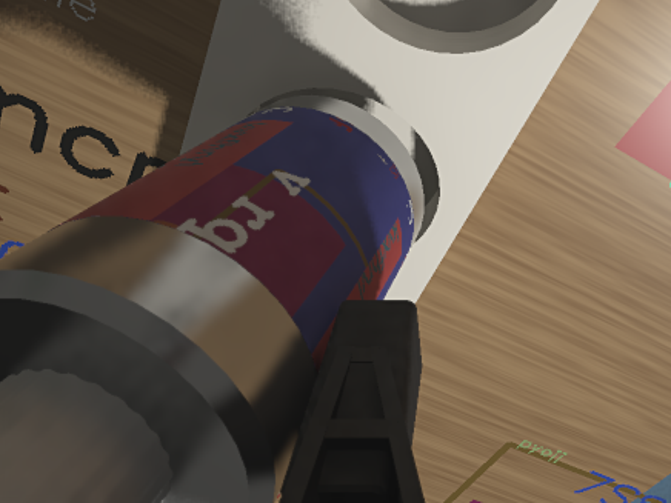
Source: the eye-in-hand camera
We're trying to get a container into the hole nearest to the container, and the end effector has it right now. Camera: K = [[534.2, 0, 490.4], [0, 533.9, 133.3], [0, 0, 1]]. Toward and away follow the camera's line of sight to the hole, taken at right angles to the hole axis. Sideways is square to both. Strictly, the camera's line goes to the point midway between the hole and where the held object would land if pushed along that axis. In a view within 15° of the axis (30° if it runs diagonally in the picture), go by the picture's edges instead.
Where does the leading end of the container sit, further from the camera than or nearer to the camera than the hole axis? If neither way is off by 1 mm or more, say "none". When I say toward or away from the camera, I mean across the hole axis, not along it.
Nearer
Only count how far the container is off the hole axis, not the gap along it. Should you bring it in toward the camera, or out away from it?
Out away from it
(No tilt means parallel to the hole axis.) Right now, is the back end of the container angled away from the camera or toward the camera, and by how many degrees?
Toward the camera, 2 degrees
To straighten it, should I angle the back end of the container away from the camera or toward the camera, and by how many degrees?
Away from the camera, 2 degrees
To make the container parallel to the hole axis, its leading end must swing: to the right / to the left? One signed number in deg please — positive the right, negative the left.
-11
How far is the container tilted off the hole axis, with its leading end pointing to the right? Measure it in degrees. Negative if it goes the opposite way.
11
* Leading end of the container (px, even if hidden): (330, 187)
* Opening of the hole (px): (335, 184)
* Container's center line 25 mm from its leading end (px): (271, 249)
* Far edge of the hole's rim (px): (300, 255)
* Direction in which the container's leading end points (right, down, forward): [0.16, -0.36, 0.92]
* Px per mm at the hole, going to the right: 4.2
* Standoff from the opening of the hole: 9 mm
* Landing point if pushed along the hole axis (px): (341, 166)
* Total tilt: 11°
